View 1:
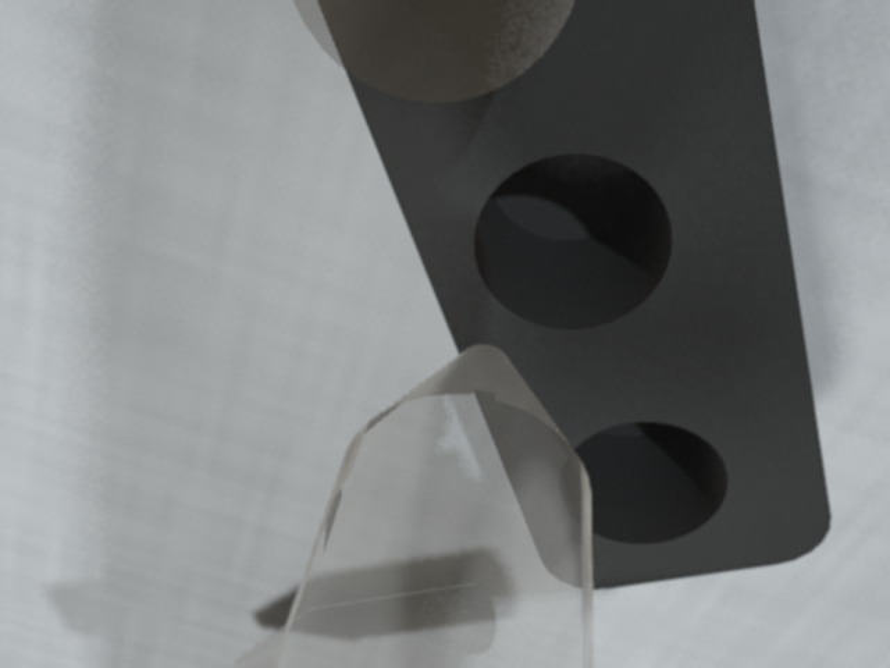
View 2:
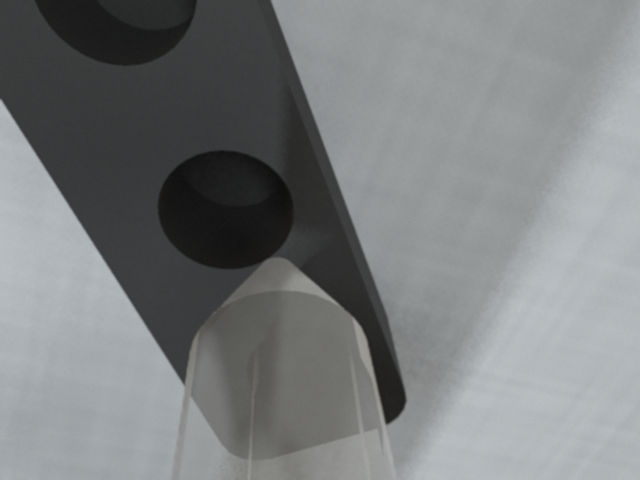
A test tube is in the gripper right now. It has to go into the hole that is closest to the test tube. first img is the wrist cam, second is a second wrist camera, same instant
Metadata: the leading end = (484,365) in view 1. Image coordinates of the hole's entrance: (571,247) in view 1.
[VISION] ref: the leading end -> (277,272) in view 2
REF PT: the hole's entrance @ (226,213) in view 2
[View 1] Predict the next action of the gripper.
Shift the test tube 1.1 cm right and 0.2 cm to the near side. Then push it straight in.
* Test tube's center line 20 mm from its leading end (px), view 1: (466,480)
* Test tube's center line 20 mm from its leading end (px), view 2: (279,352)
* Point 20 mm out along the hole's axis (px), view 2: (218,266)
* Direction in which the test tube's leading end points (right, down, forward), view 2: [-0.08, -0.52, 0.85]
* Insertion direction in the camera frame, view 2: [-0.06, -0.51, 0.86]
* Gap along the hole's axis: 2.7 cm
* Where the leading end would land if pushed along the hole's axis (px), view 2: (277,200)
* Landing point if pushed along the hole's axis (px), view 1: (496,260)
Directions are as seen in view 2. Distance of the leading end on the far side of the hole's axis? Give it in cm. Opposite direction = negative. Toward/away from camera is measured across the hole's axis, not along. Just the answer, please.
-0.4
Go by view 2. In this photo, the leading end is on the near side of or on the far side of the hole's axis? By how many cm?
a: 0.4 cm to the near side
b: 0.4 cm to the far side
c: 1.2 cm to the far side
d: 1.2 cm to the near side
a
